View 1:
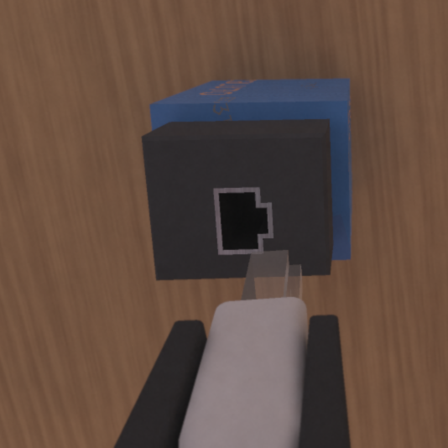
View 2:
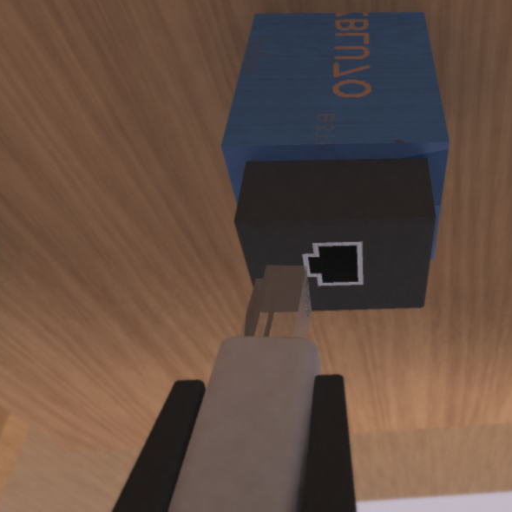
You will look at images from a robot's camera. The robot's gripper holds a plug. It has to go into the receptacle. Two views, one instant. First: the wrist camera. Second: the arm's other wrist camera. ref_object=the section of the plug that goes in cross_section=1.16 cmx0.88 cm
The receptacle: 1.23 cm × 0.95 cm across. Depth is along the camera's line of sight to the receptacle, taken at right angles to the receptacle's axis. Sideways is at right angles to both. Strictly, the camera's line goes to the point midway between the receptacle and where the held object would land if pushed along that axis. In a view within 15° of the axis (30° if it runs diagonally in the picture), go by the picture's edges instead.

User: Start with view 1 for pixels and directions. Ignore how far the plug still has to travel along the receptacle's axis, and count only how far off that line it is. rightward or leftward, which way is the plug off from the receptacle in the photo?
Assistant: rightward
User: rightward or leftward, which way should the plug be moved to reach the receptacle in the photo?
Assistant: leftward
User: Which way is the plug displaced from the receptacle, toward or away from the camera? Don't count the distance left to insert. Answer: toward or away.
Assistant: away
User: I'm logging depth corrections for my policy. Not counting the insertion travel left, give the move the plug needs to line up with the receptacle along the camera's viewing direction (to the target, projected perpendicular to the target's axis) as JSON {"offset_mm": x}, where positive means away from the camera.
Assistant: {"offset_mm": -3.2}
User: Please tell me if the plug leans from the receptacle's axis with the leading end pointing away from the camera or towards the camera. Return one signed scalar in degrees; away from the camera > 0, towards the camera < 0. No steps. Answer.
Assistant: -6
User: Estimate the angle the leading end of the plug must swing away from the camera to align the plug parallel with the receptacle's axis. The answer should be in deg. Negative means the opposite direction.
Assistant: +6
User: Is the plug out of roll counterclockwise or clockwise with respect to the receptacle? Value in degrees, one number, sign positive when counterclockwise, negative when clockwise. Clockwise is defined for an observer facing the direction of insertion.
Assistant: 0
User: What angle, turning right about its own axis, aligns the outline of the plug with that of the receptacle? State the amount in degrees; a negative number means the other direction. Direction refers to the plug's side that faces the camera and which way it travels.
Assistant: 0
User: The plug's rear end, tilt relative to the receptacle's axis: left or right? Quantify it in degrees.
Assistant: 7 deg right
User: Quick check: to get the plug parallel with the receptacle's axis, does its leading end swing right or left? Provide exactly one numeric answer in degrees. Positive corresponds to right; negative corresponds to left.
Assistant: +7
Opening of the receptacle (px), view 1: (238, 221)
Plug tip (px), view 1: (272, 276)
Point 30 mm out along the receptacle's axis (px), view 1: (192, 298)
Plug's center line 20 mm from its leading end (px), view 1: (260, 358)
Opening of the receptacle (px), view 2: (339, 264)
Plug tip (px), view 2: (290, 288)
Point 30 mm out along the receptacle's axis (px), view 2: (336, 424)
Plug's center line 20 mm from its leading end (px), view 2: (267, 396)
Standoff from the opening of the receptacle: 9.8 mm
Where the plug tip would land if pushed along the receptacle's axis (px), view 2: (294, 242)
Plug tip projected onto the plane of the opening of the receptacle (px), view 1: (279, 254)
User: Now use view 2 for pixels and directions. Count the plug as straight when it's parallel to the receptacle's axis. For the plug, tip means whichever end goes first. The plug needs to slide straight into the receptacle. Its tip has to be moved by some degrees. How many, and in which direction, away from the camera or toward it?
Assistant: 8 degrees, toward the camera.
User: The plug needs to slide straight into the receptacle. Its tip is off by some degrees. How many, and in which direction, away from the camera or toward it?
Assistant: 8 degrees, away from the camera.
